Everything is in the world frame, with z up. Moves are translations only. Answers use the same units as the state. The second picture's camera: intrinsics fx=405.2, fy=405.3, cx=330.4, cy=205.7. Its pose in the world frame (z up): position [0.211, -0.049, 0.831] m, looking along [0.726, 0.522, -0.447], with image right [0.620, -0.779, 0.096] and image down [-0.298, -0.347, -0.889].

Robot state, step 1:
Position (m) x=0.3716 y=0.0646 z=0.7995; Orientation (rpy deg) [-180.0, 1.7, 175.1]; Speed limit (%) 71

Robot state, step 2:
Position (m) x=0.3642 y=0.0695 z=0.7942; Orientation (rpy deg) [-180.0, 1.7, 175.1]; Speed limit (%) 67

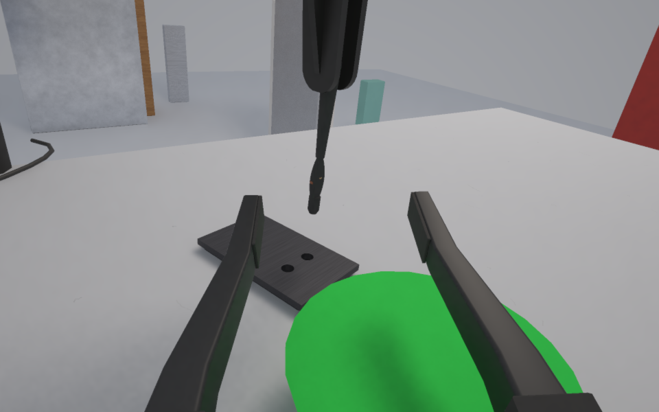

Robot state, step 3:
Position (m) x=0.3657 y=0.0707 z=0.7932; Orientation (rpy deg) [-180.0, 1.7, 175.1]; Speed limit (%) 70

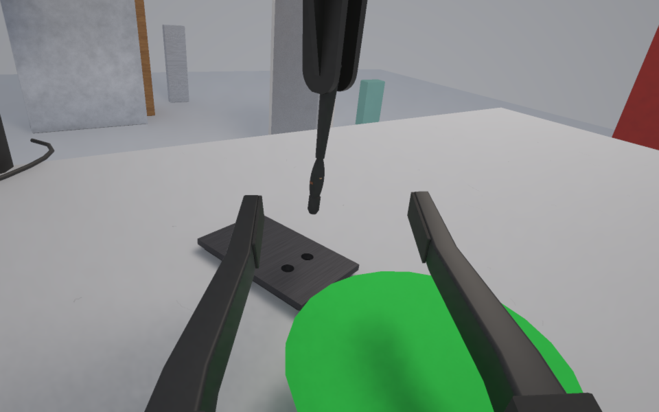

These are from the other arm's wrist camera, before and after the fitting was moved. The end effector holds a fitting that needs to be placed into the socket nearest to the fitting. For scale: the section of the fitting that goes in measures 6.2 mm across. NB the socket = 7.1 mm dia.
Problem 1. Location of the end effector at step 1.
x=0.3716 y=0.0646 z=0.7995
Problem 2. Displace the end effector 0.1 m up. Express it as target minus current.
x=0.0000 y=0.0000 z=0.1000
